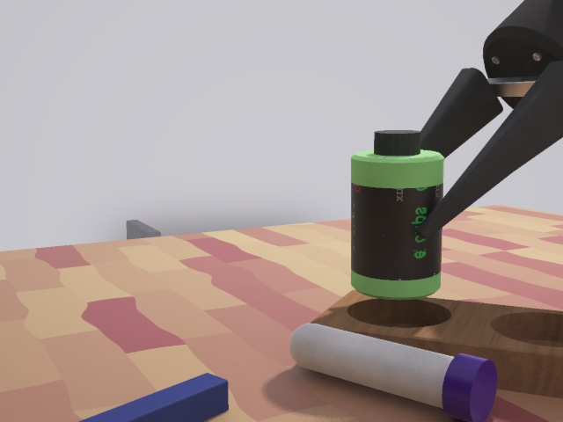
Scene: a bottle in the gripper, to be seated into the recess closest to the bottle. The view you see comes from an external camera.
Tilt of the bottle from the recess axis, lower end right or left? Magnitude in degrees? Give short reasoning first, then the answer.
Lower end at [395, 287]
50 mm back along its center line: [396, 200]
If it were straight, that would be at [396, 200]
The difference has a component of 0.2 px left
At about 1.82 px/mm, that's 0.2 / 1.82 = 0.1 mm
Its back end leans asin(0.1 / 50) = 0° that way
Answer: 0°
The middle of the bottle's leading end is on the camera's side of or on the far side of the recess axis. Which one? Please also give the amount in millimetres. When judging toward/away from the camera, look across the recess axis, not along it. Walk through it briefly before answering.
Lower end at [395, 287], recess at [398, 311]
Gap along the axis ≈ 13.0 mm
Pushed straight in, it lands at [394, 309]
Its miss has a component of 2.4 px away from the camera
Scale that way ≈ 0.5 px/mm
Offset = 2.4 / 0.5 = 4.8 mm
Answer: far side, 4.8 mm
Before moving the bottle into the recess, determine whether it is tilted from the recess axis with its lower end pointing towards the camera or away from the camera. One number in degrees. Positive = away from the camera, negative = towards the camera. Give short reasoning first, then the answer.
If it were straight, the bottle would be seen about 75° from end-on
It's seen about 73° from end-on
Its back end leans 75 - 73 = 2° towards the camera, so its lower end points away from the camera
Answer: 2
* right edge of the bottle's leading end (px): [436, 288]
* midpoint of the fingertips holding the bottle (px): [389, 226]
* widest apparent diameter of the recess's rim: 104 px
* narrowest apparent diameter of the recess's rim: 30 px
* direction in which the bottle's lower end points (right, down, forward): [0.02, 0.98, 0.19]
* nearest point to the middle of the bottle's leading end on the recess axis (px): [399, 289]
